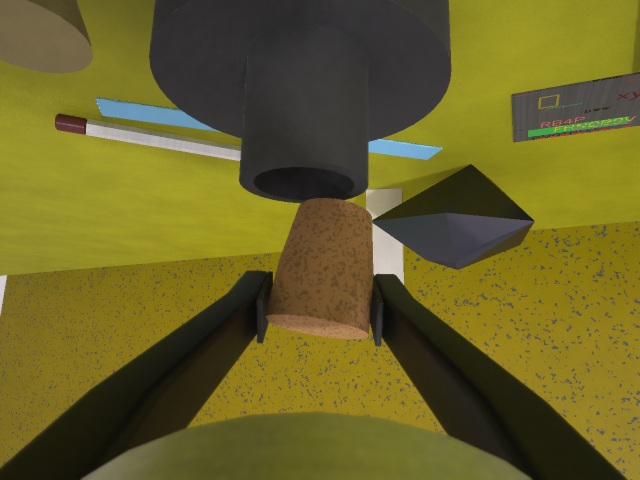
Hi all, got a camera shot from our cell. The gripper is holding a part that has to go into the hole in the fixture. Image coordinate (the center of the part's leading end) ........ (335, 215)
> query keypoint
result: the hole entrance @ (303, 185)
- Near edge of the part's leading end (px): (337, 199)
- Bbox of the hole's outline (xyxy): [253, 167, 354, 199]
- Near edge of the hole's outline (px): (302, 167)
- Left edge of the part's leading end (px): (298, 209)
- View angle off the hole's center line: 71°
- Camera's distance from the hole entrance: 13.7 cm
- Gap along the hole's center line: 0.0058 m
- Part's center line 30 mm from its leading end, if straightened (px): (333, 308)
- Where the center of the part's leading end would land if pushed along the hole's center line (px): (335, 197)
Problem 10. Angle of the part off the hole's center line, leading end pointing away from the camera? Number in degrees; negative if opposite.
9
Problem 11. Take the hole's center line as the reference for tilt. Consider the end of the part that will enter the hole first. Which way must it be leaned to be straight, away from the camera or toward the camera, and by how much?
Toward the camera, 9°
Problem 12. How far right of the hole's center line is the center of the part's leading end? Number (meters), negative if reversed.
0.0100
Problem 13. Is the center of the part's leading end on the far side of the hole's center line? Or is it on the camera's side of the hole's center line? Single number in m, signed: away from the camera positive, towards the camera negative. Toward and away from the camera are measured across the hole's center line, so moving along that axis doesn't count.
0.0119
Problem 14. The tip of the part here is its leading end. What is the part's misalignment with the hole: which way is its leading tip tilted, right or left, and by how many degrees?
Right, 8 degrees
